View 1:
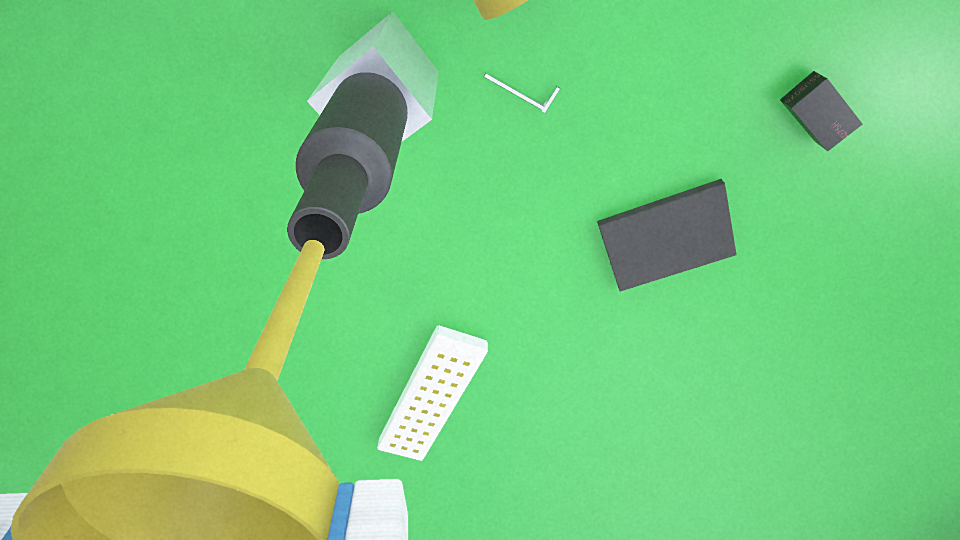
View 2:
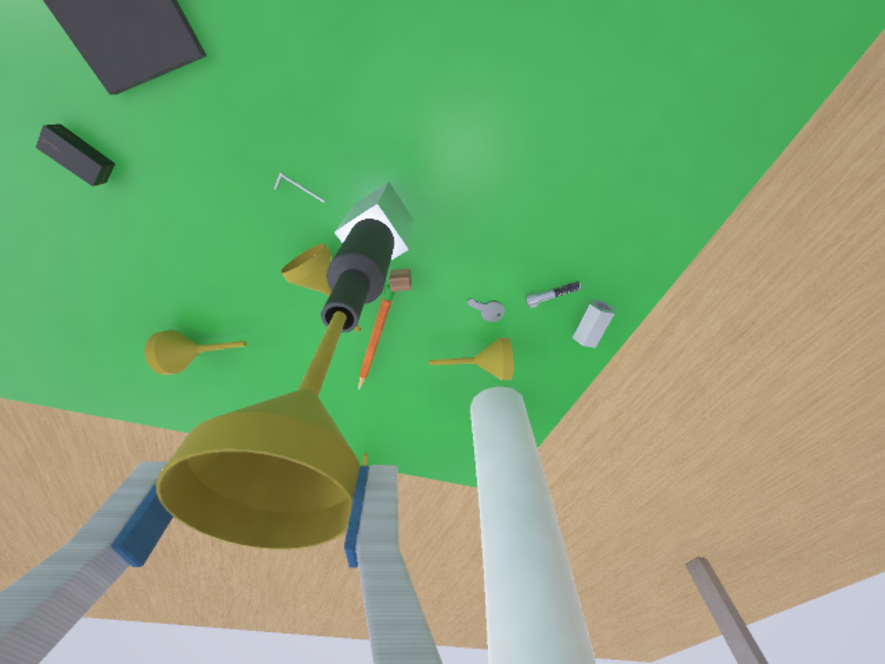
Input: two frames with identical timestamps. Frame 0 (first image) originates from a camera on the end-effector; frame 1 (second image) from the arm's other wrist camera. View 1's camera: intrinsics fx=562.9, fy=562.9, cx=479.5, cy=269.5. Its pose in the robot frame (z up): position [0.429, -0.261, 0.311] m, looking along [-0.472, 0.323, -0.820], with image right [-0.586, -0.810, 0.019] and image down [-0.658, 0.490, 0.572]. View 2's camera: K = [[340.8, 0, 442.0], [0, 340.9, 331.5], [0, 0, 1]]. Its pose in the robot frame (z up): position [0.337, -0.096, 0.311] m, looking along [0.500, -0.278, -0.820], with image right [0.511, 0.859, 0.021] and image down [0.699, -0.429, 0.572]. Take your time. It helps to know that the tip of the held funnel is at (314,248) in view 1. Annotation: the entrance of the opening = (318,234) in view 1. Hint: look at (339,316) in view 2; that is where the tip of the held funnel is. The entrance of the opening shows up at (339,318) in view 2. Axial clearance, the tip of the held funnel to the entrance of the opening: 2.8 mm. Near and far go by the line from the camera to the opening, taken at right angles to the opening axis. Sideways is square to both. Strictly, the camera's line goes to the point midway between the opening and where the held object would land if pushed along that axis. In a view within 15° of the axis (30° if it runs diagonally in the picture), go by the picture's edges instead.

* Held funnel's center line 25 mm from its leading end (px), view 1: (290,304)
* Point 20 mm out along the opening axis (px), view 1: (300,276)
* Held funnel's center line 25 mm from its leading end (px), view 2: (325,350)
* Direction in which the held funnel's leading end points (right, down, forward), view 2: [-0.02, -0.57, 0.82]
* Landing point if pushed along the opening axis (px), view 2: (341,313)
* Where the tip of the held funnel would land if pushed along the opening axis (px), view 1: (316,243)

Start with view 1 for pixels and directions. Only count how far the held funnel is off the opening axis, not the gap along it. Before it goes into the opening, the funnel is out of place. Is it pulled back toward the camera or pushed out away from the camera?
Pushed out

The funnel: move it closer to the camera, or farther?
Closer

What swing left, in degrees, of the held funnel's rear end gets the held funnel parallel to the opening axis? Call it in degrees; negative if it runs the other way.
0
